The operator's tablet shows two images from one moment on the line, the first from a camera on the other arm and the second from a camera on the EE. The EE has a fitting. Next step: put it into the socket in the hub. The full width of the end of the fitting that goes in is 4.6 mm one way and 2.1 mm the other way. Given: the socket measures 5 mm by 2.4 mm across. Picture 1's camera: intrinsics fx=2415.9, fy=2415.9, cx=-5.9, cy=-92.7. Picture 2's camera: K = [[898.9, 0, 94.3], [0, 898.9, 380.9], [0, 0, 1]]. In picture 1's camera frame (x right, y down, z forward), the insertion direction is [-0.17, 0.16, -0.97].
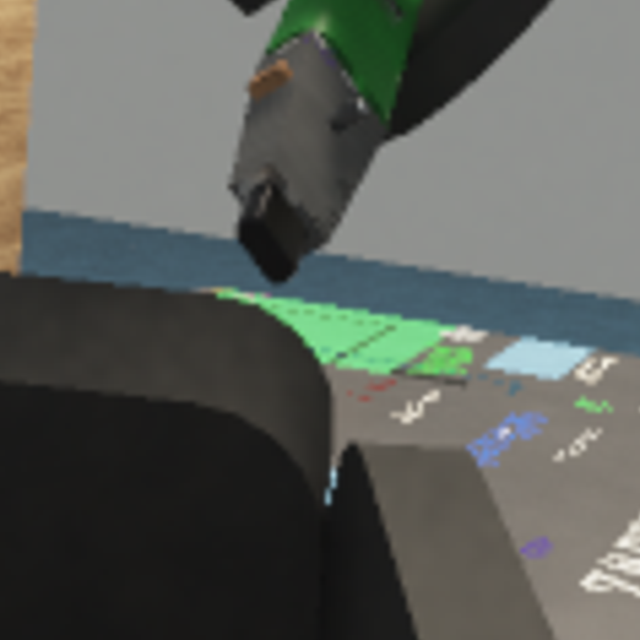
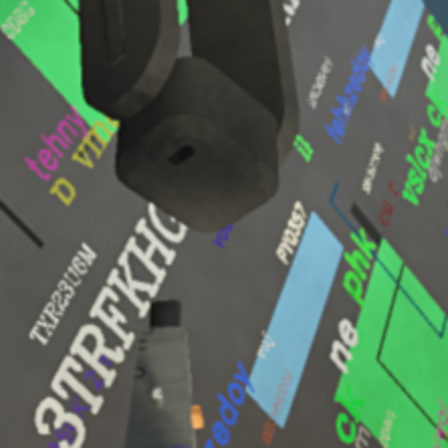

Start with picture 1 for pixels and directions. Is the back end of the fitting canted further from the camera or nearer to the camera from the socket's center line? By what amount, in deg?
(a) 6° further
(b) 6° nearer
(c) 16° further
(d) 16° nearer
b
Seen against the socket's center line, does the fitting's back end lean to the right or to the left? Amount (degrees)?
Right, 3°
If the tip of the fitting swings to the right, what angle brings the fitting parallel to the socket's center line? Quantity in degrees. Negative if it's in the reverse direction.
3
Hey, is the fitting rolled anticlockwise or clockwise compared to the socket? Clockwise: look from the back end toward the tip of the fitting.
Clockwise
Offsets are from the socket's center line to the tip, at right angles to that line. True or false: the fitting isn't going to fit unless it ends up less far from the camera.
True
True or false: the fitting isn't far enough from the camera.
False
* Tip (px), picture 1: (265, 251)
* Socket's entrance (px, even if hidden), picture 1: (210, 413)
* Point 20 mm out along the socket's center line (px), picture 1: (241, 281)
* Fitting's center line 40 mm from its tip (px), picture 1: (341, 46)
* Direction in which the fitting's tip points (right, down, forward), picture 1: [-0.25, 0.25, -0.94]
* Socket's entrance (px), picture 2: (181, 155)
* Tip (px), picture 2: (165, 305)
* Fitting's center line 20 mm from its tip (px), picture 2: (162, 415)
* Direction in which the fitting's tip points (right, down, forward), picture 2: [0.07, -0.79, 0.61]
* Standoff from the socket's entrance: 29.8 mm
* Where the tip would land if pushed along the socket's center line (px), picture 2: (172, 156)
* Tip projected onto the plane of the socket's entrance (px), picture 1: (226, 439)
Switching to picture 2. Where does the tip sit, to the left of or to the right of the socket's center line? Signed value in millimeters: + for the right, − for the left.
-1.5
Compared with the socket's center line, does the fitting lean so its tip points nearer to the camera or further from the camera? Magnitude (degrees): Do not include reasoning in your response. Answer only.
Further, 7°
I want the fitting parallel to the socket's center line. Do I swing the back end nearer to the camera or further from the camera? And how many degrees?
Further, 7°
